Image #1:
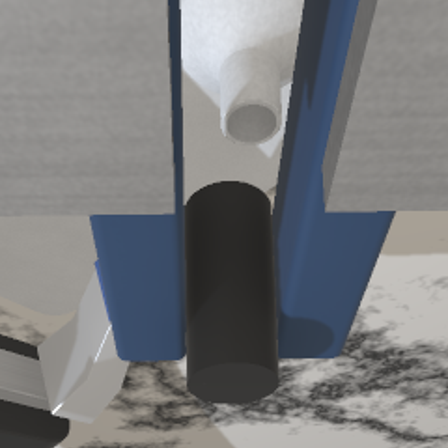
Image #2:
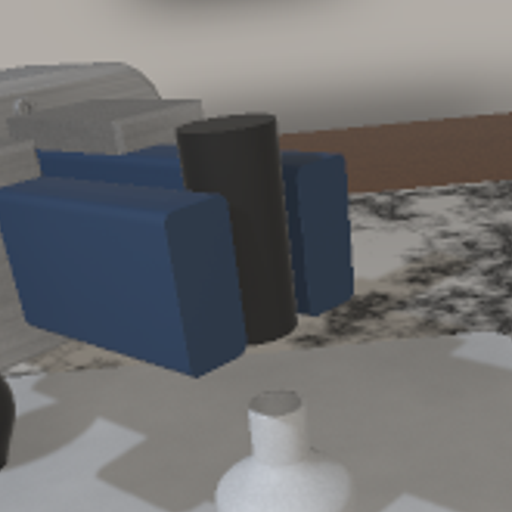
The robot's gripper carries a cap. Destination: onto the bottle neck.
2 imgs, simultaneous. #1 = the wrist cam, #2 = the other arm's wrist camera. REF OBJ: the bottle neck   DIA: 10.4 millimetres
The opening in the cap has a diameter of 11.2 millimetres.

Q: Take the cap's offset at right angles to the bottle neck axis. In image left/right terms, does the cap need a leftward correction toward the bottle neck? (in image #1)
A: No
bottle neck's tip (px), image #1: [251, 124]
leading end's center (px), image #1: [227, 210]
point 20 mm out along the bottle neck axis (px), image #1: [255, 229]
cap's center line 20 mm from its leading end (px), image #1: [231, 319]
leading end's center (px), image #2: [253, 329]
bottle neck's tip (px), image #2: [276, 403]
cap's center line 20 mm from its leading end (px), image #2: [236, 204]
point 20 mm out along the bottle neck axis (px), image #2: [265, 294]
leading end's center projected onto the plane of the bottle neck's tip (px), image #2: [262, 414]
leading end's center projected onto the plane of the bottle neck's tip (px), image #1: [225, 128]

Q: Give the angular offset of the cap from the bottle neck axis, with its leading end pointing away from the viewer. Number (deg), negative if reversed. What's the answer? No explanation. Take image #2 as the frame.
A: -1

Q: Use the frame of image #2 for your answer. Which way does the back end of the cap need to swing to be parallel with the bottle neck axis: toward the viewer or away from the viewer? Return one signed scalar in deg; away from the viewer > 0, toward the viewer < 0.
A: -1
